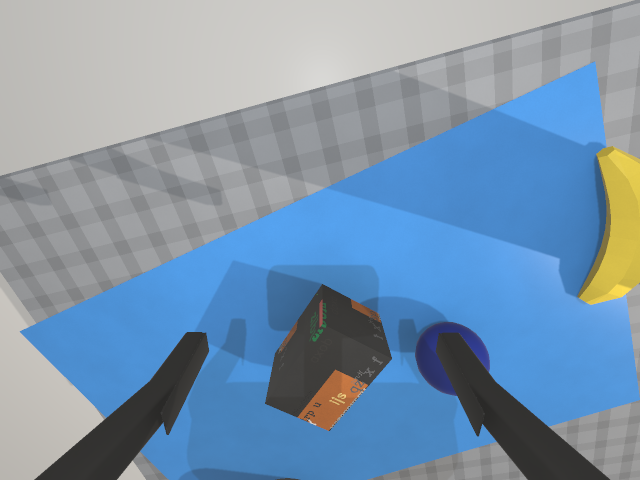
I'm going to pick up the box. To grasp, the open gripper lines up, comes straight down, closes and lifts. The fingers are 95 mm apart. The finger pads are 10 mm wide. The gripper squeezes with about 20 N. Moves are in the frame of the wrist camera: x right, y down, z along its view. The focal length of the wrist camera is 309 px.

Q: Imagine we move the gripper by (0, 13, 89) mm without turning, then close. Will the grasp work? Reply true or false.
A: true
